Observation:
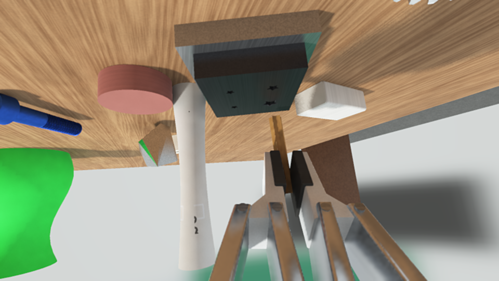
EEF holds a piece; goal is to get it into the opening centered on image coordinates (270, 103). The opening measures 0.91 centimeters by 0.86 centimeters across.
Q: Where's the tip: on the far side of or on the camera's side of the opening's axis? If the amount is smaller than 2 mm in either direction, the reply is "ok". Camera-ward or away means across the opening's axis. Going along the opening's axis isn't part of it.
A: Far side
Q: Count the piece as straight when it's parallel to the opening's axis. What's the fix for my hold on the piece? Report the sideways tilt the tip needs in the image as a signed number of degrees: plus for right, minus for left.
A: 2°
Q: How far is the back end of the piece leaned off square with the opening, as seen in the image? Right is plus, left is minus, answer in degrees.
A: 2°
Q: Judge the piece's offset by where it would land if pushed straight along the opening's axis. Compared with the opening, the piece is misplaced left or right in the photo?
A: Right
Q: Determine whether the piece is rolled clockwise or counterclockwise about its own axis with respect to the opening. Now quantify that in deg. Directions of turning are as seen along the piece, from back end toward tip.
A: Hard to tell from this view: probably between 7 degrees clockwise and 30 degrees counterclockwise. I'd look again from closer, or from another side.
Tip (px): (275, 116)
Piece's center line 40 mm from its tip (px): (285, 179)
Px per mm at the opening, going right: 1.6
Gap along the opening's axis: 6.2 mm
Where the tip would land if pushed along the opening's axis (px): (274, 107)
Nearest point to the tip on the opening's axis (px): (271, 113)
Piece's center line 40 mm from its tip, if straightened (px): (282, 179)
